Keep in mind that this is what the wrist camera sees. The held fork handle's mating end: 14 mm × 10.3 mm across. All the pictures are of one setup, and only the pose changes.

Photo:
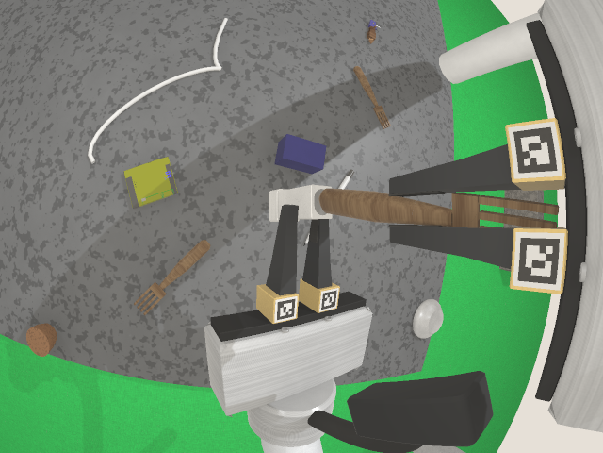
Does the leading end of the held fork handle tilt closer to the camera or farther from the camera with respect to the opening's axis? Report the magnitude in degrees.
1.1 deg farther
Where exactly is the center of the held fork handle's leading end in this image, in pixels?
[323, 200]
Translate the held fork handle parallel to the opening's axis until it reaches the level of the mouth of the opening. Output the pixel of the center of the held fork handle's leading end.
[320, 200]

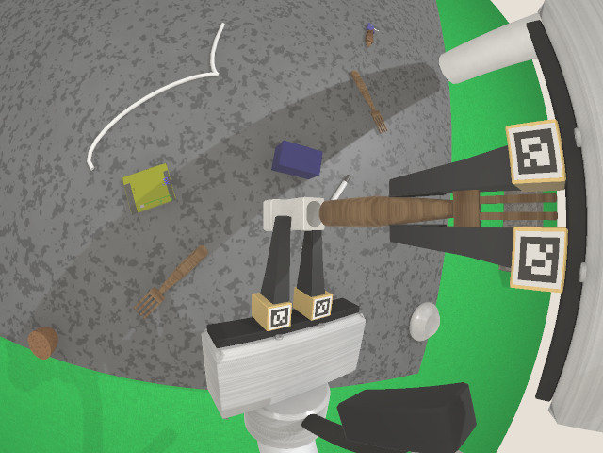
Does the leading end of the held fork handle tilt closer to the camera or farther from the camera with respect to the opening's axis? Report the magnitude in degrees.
0.0 deg
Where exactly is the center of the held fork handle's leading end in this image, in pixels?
[323, 213]
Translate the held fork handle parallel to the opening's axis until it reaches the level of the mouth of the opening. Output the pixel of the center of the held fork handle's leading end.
[314, 213]

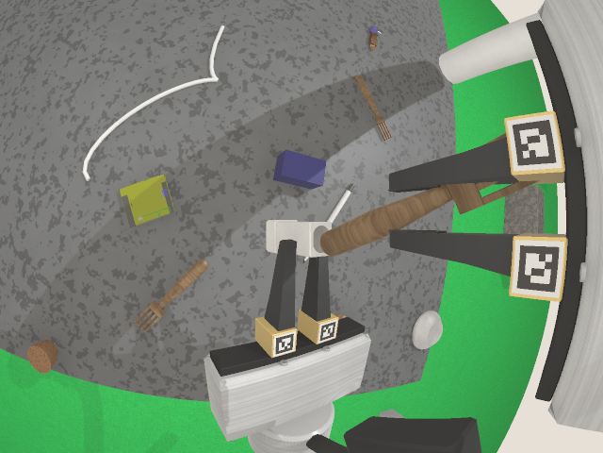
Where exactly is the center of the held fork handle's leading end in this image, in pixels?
[325, 246]
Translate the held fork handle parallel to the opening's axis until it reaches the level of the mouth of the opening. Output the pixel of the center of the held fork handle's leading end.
[323, 246]

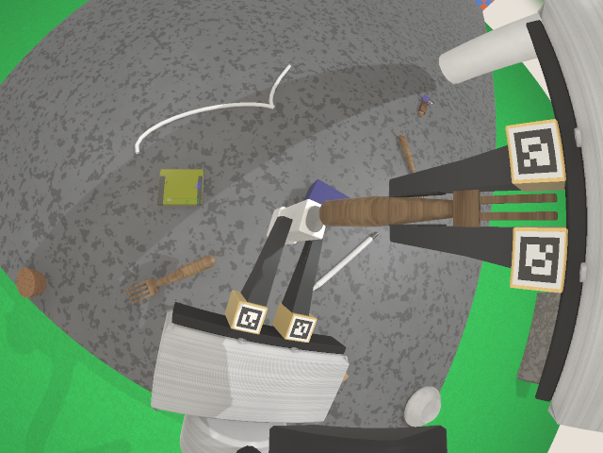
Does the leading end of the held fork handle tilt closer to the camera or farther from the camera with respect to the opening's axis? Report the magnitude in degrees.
5.7 deg closer
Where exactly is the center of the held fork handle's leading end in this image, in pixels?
[323, 213]
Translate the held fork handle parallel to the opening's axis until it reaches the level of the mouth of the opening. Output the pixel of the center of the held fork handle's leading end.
[320, 214]

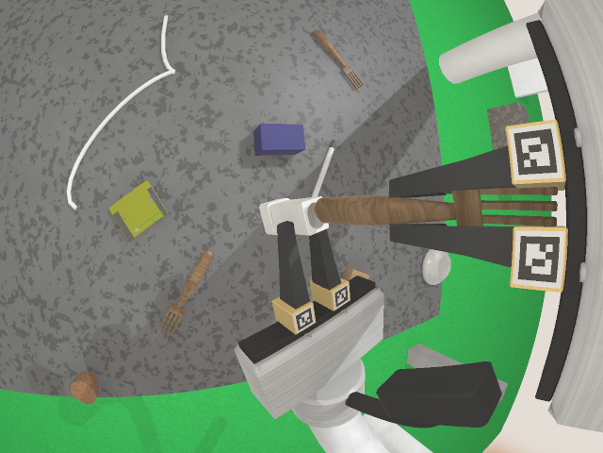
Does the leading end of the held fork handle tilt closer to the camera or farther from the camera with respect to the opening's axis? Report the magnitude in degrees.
2.6 deg closer
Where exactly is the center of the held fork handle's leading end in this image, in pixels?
[318, 210]
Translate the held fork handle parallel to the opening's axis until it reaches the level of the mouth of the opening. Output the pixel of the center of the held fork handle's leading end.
[315, 210]

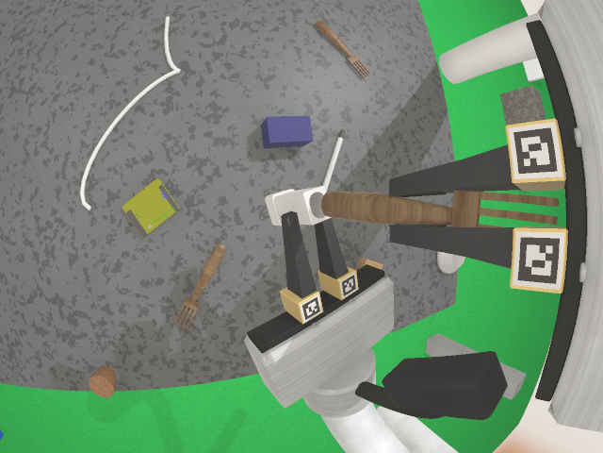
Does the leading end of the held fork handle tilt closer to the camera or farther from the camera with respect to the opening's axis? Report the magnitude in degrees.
0.6 deg closer
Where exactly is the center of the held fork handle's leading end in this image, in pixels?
[325, 203]
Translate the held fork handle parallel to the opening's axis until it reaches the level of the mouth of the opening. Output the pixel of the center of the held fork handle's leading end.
[322, 204]

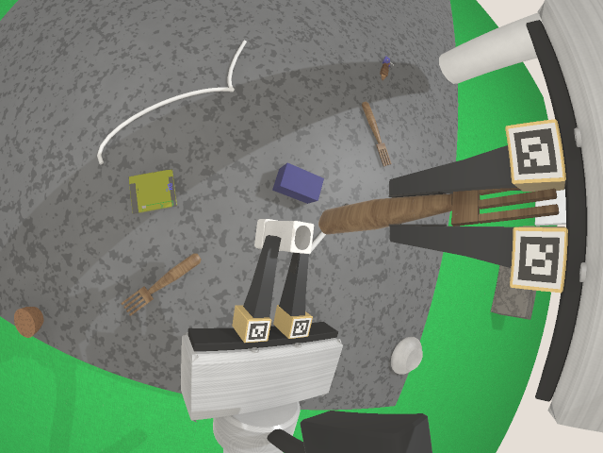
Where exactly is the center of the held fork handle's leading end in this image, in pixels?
[323, 222]
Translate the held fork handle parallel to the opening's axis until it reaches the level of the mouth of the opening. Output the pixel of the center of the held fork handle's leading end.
[304, 222]

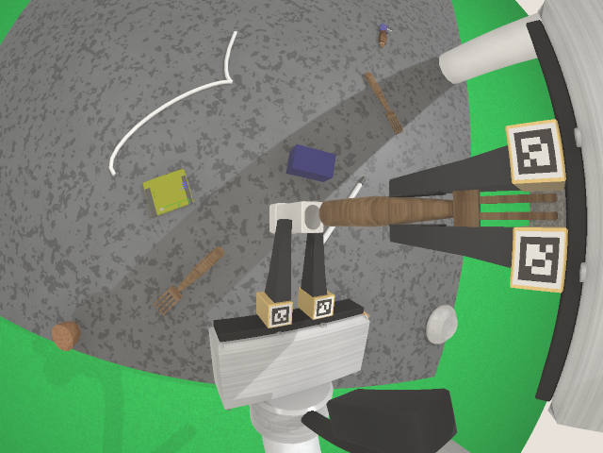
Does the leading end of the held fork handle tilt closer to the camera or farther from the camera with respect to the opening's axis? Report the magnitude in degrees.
6.1 deg closer
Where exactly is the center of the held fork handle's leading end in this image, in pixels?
[323, 213]
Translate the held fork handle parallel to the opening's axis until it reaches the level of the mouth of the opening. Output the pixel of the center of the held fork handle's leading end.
[310, 214]
